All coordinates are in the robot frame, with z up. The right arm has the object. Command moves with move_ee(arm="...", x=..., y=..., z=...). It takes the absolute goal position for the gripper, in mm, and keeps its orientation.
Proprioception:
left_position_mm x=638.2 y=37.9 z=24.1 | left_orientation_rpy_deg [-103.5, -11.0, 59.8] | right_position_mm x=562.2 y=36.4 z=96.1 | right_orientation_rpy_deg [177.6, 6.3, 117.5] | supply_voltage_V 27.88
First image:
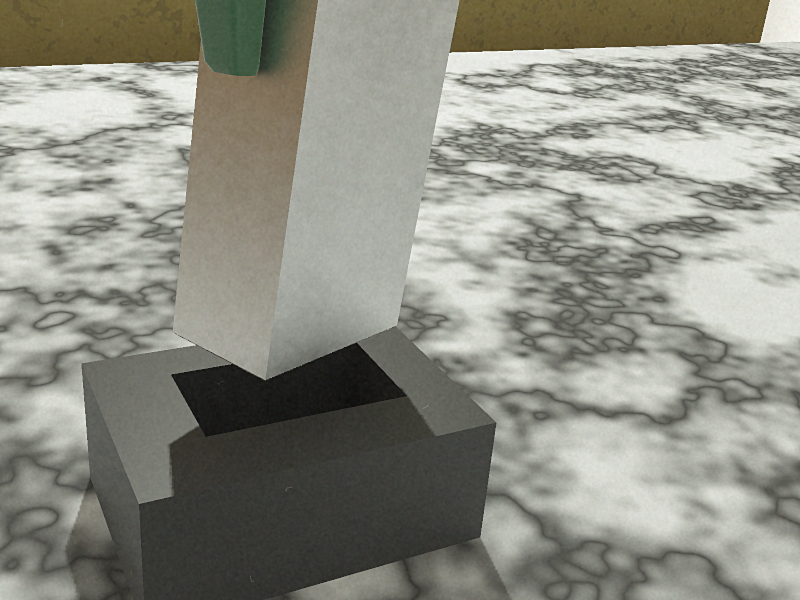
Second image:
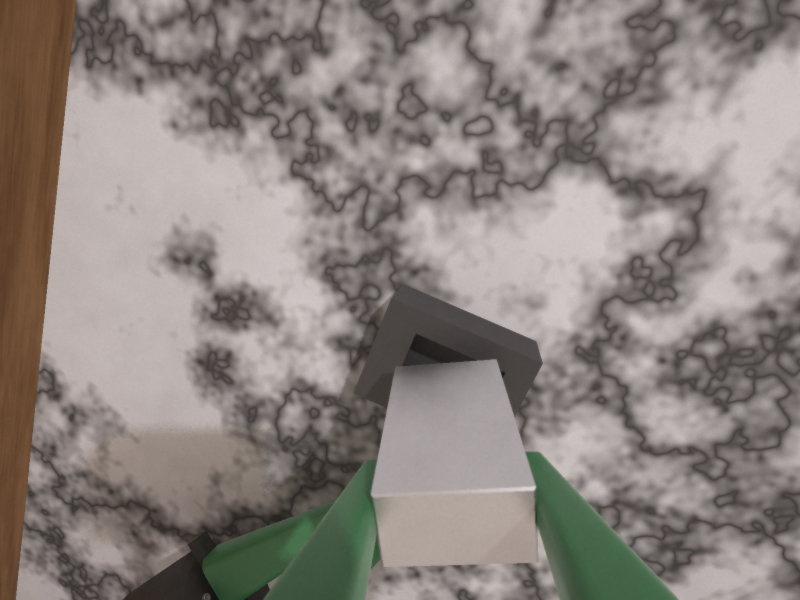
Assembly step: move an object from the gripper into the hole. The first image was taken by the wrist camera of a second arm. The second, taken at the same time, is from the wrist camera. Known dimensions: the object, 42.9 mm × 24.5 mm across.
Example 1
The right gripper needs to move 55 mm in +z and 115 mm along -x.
move_ee(arm="right", x=447.2, y=36.4, z=151.1)
